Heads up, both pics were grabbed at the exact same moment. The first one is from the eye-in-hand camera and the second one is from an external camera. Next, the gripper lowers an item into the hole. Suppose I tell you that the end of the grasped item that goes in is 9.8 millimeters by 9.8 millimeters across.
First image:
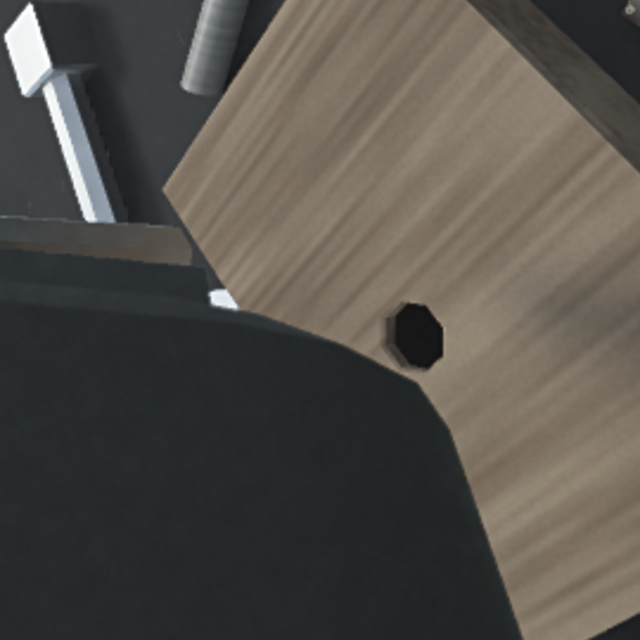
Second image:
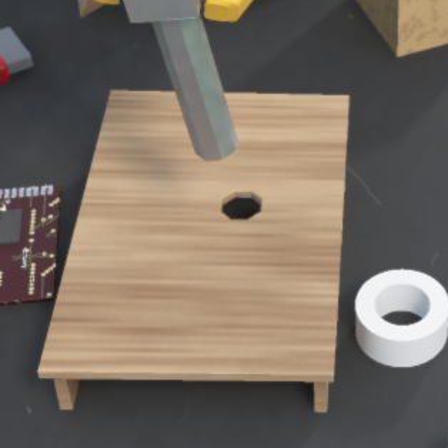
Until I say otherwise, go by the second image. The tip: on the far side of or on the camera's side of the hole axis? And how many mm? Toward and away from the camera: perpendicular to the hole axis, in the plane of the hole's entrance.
camera's side, 18.2 mm

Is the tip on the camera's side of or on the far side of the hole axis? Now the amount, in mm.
camera's side, 18.2 mm

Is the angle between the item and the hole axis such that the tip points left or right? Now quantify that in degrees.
right, 9°

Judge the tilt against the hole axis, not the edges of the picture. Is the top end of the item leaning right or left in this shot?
Left.
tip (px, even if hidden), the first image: (168, 259)
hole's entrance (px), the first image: (411, 336)
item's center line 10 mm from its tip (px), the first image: (119, 257)
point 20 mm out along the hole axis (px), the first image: (317, 353)
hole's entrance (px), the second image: (240, 204)
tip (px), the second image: (217, 147)
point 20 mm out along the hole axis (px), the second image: (236, 149)
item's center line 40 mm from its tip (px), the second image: (176, 18)
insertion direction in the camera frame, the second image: [-0.05, 0.76, 0.65]
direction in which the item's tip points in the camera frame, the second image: [0.11, 0.74, 0.66]
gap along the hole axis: 37.8 mm
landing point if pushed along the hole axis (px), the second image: (226, 255)
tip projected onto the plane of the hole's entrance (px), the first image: (350, 238)

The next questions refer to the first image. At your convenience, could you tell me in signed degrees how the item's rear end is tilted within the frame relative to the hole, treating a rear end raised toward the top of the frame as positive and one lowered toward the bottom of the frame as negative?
+6°

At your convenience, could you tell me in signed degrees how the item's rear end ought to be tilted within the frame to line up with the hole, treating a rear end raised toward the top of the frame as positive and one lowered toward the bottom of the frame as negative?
-6°
